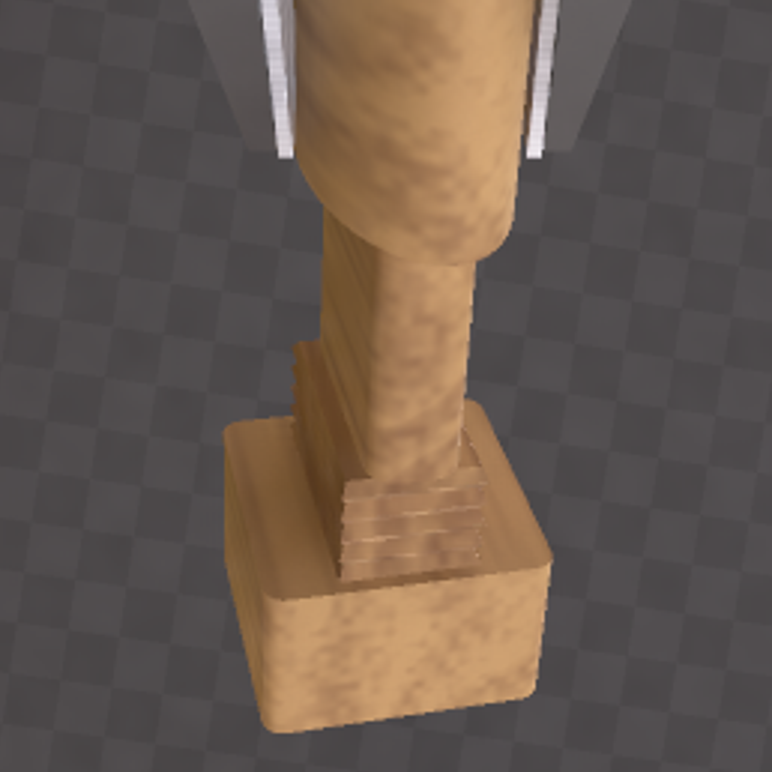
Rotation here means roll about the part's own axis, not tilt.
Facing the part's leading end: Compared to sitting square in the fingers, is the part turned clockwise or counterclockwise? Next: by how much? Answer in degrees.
14° clockwise

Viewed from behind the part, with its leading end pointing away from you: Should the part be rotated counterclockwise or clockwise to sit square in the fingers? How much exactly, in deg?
14° clockwise

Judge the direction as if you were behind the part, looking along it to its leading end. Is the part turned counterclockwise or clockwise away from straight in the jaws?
counterclockwise
